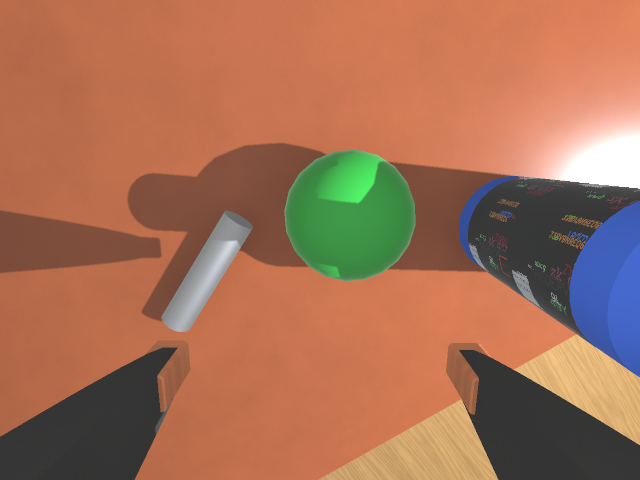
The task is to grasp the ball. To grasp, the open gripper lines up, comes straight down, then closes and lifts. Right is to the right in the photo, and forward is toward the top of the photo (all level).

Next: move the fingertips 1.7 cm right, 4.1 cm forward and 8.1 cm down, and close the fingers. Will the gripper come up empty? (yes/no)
no

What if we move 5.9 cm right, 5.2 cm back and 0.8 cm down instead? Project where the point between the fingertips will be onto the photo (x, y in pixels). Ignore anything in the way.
(478, 472)

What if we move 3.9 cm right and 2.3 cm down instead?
(422, 325)

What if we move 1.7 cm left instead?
(265, 357)

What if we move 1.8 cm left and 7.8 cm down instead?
(284, 278)

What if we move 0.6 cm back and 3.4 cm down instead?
(318, 326)

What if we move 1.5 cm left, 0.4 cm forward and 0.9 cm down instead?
(274, 332)

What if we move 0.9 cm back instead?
(318, 381)

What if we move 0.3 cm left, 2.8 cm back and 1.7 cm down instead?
(309, 399)
